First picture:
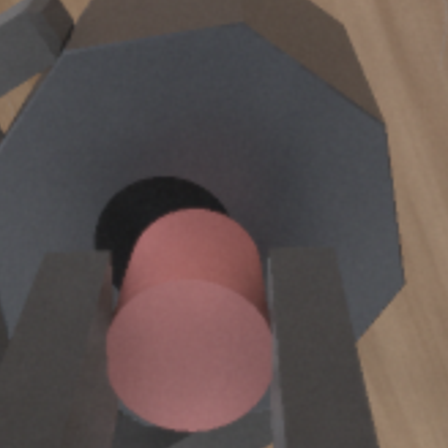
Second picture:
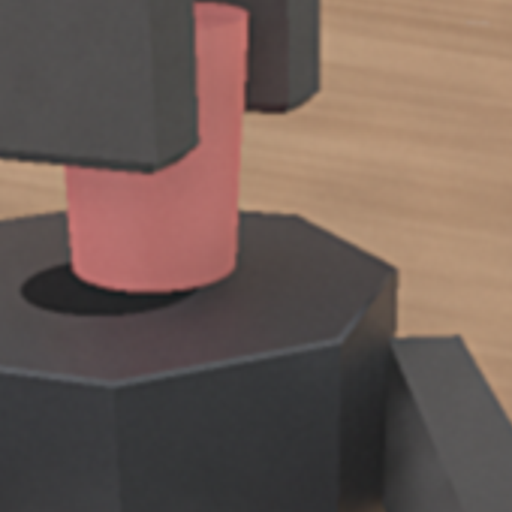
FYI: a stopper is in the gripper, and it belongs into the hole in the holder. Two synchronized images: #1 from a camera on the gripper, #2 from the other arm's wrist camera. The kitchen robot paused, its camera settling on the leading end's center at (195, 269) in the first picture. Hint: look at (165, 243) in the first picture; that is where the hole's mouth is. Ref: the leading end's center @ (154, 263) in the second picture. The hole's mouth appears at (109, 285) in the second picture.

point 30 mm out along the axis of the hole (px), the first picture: (152, 335)
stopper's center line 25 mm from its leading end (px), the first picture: (190, 351)
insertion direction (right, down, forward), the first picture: [-0.01, -0.38, 0.92]
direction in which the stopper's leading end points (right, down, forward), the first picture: [0.00, -0.40, 0.92]
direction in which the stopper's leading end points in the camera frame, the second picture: [0.02, 0.91, 0.41]
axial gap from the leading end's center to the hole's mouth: 1.7 mm
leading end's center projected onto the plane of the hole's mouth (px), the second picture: (154, 278)
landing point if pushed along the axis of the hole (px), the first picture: (196, 264)
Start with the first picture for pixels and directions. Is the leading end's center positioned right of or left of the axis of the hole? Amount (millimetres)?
right, 4.6 mm
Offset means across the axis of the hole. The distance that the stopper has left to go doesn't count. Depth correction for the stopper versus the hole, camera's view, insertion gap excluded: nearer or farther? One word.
nearer
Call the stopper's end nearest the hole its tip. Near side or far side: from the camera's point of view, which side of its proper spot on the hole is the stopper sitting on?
Far side
